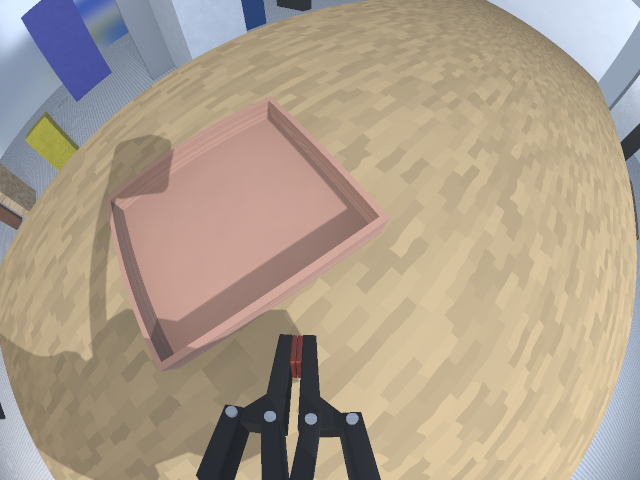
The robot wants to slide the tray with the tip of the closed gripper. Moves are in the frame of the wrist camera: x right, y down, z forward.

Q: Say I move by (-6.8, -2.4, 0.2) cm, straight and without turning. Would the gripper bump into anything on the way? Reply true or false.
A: true

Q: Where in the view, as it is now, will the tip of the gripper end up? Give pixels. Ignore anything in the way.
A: (175, 290)
